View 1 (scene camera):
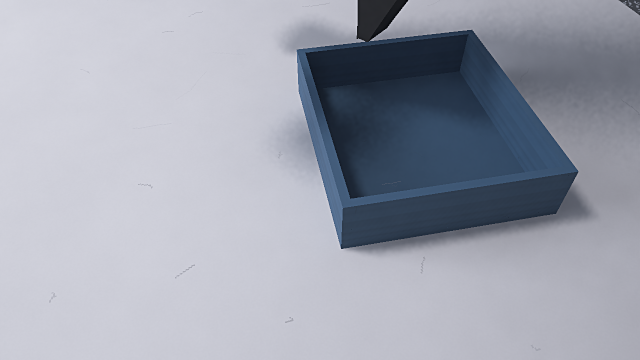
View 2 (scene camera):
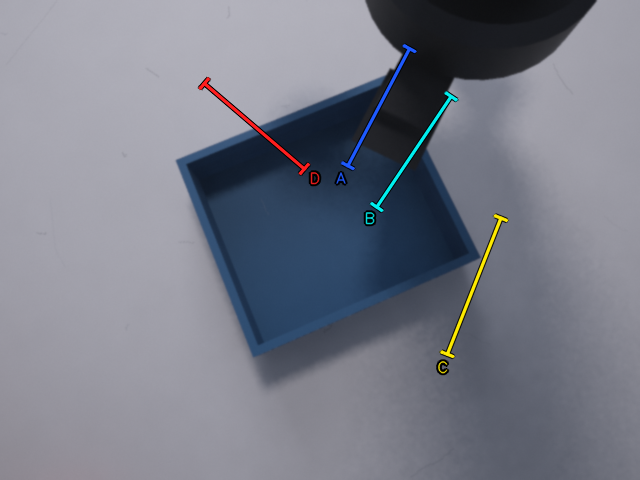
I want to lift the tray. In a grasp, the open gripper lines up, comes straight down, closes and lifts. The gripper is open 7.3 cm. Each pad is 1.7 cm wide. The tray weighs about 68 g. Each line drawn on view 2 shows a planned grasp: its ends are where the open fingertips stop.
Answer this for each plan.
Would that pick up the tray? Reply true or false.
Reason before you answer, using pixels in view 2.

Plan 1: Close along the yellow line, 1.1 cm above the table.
Open fingertips: (447, 354) and (500, 218)
Way in: clear.
The fingers overlap it by 1.6 cm from their tips.
They only catch its edge, so the first finger pushes it aside.
Answer: false
